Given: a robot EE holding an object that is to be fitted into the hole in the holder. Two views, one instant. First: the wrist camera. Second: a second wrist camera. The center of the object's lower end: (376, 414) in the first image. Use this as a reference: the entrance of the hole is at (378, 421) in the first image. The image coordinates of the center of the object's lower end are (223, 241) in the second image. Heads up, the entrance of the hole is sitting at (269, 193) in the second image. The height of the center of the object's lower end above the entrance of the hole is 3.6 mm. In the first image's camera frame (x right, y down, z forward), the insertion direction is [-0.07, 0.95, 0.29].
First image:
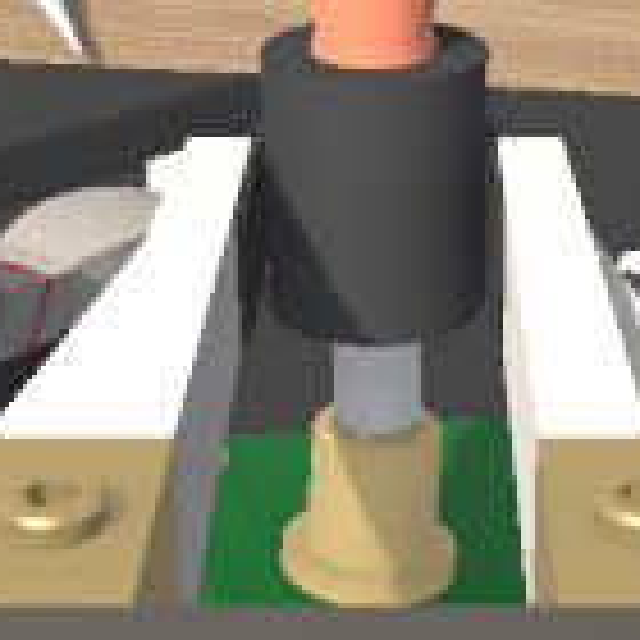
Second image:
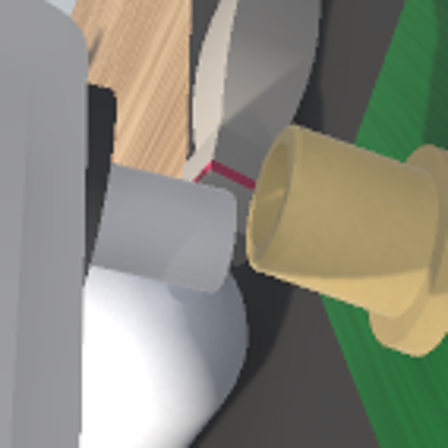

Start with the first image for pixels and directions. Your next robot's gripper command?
Swing the object's rear end 4° to the right and 4° further from the camera, pivoting on its tip. Move the object 6.6 mm further from the camera. Then slide it straight in.
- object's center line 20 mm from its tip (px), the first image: (375, 184)
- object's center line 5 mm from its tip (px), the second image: (156, 226)
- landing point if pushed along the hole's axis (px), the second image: (270, 258)
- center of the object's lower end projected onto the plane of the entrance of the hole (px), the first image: (373, 455)
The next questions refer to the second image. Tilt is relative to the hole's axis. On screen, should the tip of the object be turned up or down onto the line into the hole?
down
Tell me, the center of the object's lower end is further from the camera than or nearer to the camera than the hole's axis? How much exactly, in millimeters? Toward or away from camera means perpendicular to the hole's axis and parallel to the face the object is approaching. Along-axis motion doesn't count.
5.0 mm nearer
